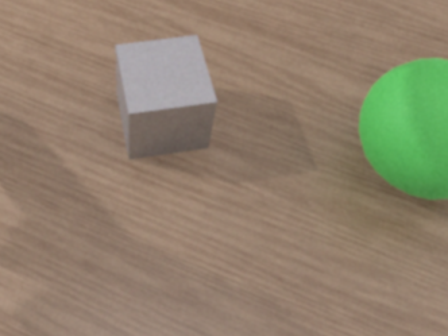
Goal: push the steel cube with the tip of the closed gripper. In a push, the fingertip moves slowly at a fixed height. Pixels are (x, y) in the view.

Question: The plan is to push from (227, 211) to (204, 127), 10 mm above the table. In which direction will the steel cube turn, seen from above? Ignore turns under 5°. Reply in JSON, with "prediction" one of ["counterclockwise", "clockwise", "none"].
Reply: {"prediction": "counterclockwise"}
